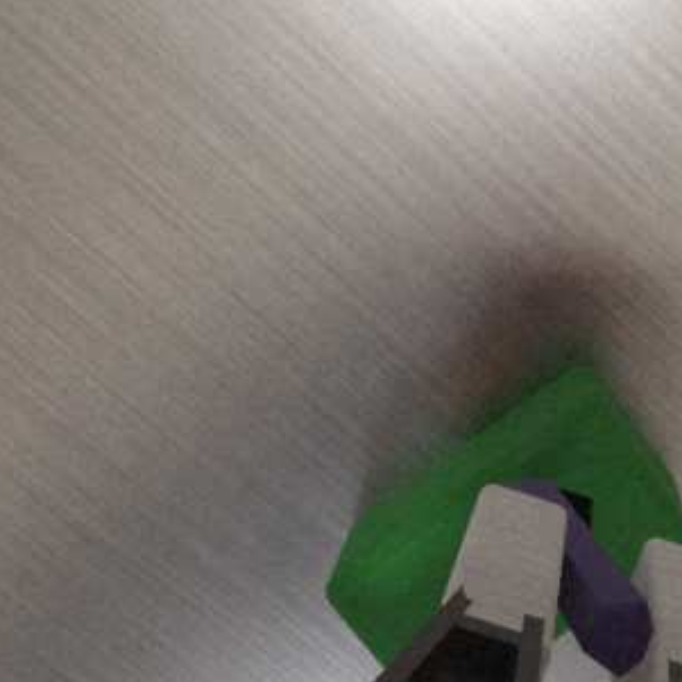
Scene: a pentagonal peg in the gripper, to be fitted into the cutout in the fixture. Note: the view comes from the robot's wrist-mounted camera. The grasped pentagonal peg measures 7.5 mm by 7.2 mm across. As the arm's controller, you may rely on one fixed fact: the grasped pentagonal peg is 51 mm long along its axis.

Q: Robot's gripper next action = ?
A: Swing the pentagonal peg's rear end 11° left and 8° away from the camera, pivoting on its leading end. Twist it 14° clockwise, as seen from its rear end. Shift the pentagonal peg 5.3 mm right and 4.3 mm away from the camera. Then slide it straight in.
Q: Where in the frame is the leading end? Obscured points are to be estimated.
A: (530, 499)
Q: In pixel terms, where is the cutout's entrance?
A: (567, 517)
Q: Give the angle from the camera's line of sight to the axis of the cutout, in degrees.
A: 24°
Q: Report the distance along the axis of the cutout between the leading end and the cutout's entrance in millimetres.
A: 3.1 mm
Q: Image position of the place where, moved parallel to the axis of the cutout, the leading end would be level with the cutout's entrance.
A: (530, 490)
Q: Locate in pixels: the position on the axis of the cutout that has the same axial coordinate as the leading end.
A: (568, 526)
